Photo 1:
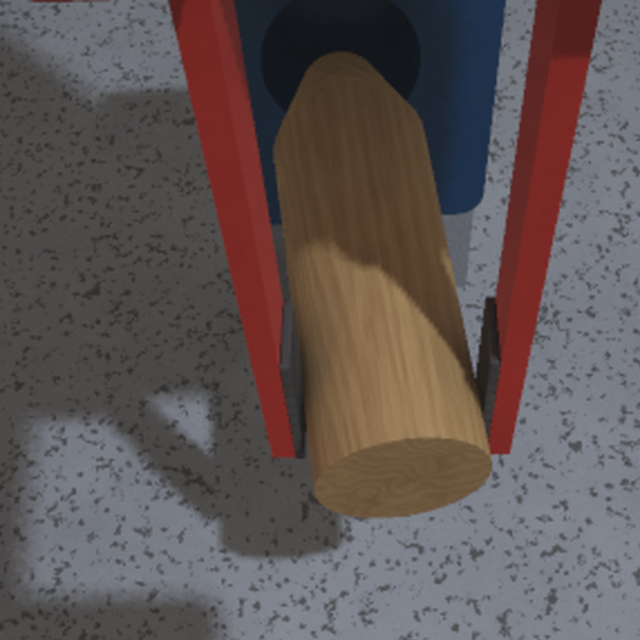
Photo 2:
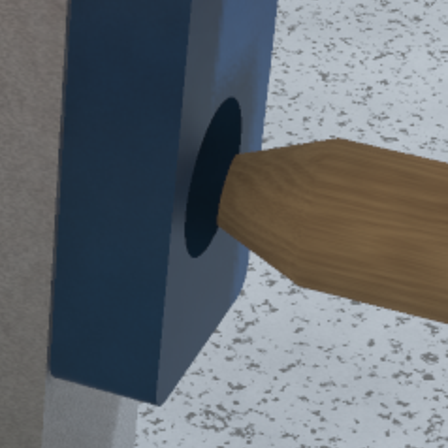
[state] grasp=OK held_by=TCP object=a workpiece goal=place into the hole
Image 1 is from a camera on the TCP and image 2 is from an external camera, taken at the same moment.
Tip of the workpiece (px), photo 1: (338, 83)
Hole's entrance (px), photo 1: (340, 64)
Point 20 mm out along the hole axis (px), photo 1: (345, 144)
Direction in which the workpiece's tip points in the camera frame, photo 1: [-0.13, -0.92, 0.37]
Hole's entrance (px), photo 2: (213, 177)
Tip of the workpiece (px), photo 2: (228, 190)
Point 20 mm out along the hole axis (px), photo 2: (327, 203)
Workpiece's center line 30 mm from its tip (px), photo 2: (403, 232)
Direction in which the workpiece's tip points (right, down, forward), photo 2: [-0.91, -0.25, 0.33]
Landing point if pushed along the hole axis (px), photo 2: (212, 186)
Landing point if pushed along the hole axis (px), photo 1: (338, 72)

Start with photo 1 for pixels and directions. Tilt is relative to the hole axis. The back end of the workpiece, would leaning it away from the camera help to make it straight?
No

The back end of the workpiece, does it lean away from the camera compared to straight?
Yes

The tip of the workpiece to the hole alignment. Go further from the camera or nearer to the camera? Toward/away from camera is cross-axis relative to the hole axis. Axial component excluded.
Nearer

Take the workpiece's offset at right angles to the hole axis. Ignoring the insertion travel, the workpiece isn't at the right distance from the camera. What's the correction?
Bring it closer to the camera.
